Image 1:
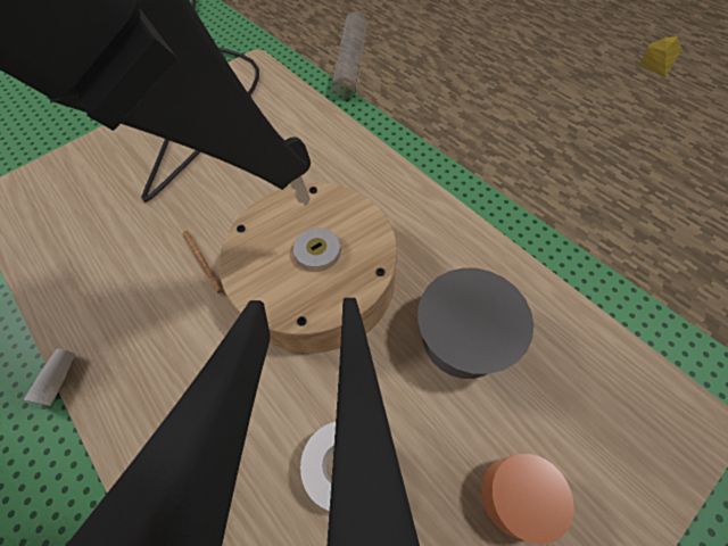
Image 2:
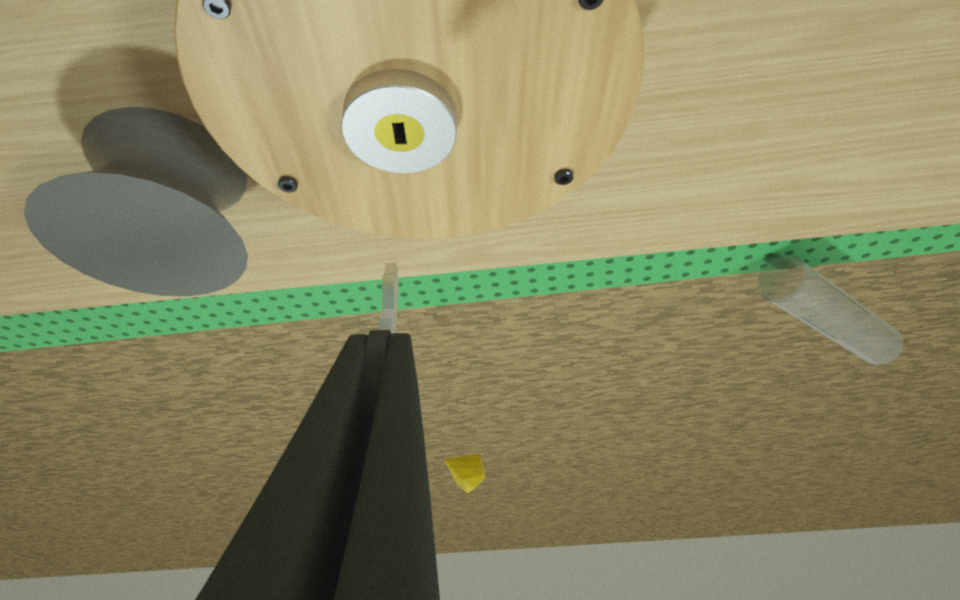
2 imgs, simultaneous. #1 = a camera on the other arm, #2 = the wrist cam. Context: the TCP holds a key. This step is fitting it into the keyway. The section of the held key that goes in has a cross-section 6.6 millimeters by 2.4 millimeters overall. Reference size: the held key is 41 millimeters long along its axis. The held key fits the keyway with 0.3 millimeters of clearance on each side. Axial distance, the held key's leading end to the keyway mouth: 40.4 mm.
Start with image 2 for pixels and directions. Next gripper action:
Swing the key's back end 5 degrees away from the viewer, pivoting on its tip. Then push it straight in.
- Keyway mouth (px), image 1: [316, 246]
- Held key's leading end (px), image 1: [305, 203]
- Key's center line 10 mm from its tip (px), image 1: [300, 191]
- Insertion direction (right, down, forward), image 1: [0.03, 0.48, 0.88]
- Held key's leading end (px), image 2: [391, 265]
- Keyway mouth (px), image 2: [399, 133]
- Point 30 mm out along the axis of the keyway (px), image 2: [394, 227]
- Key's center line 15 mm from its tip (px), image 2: [387, 322]
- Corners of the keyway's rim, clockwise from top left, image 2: [391, 122], [403, 122], [407, 144], [395, 144]
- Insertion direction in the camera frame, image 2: [-0.03, -0.85, 0.53]
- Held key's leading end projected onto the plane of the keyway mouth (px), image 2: [399, 133]
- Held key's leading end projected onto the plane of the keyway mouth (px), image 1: [316, 246]
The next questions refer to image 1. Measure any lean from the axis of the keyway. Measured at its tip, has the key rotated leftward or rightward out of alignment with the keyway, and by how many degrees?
Rightward, 5°
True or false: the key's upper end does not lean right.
true
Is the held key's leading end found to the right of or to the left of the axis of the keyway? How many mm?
0.1 mm right
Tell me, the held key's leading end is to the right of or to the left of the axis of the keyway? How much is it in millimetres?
0.1 mm right
